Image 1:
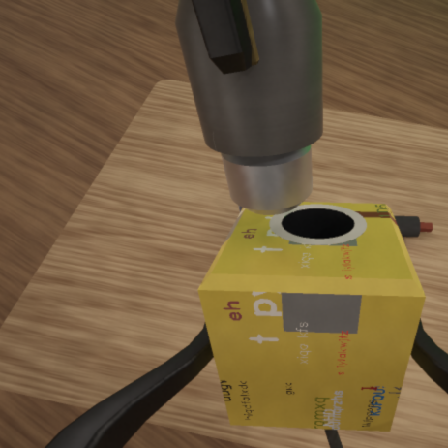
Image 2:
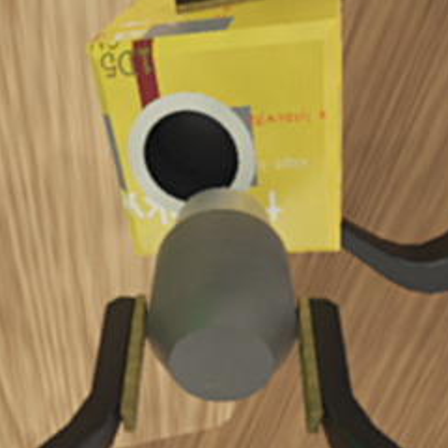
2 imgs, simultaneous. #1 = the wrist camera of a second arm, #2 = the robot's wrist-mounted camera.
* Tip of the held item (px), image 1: (273, 200)
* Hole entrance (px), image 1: (318, 222)
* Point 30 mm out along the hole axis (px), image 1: (320, 76)
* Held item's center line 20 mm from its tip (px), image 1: (259, 96)
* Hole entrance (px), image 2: (190, 158)
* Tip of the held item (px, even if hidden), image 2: (222, 225)
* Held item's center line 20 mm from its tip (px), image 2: (222, 289)
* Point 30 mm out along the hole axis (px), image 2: (152, 242)
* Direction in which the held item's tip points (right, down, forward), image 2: [0.01, -0.66, 0.75]
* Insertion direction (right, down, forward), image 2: [0.16, -0.63, 0.76]
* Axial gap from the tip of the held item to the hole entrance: 7.5 mm
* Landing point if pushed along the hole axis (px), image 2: (228, 205)
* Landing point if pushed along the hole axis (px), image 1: (275, 231)
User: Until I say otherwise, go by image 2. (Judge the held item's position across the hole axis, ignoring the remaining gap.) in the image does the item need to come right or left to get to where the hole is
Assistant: left
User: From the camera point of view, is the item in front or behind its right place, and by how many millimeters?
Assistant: Behind, 6.1 mm
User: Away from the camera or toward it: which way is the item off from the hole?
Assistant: away
